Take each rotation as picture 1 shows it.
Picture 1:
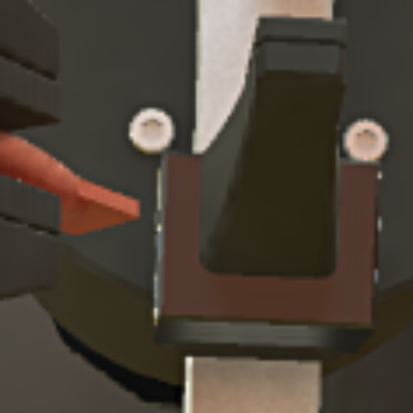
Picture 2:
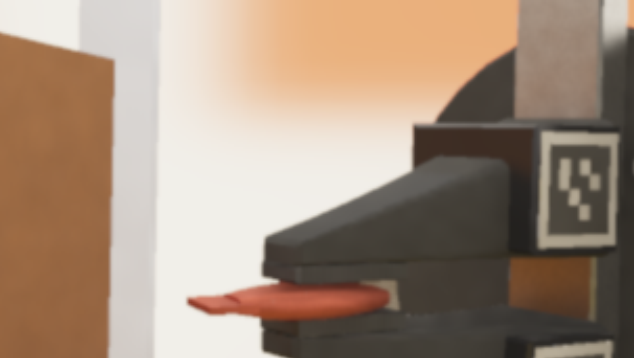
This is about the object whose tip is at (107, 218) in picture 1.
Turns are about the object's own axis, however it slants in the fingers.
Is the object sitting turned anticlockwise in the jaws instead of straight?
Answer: Yes
